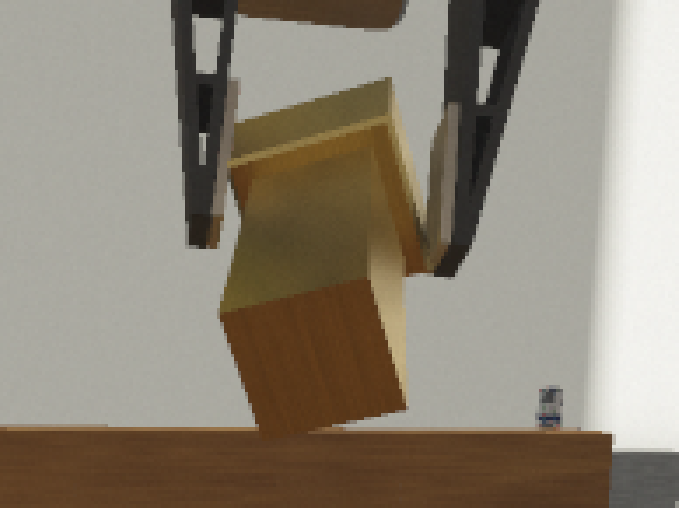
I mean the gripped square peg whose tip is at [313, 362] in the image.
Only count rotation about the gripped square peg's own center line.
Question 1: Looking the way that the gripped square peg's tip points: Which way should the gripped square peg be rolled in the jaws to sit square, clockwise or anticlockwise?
Anticlockwise

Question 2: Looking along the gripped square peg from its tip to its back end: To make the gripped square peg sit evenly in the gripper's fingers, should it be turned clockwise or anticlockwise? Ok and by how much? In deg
25.0 degrees clockwise

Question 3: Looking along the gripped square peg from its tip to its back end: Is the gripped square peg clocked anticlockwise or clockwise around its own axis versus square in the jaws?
Anticlockwise

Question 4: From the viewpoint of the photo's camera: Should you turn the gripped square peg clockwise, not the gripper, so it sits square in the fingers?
Yes
